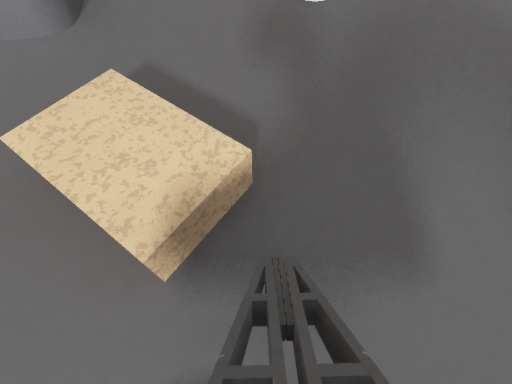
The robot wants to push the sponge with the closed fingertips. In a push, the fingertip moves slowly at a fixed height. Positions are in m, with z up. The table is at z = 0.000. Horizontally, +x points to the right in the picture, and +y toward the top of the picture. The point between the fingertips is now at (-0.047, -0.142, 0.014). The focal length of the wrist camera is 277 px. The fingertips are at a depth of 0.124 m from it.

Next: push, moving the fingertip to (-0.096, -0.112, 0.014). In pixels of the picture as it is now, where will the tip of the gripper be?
(177, 205)

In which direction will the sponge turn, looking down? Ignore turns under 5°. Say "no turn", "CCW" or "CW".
no turn

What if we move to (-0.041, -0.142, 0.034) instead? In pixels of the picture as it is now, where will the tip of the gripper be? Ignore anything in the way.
(296, 248)

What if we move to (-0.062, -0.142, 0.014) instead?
(244, 263)
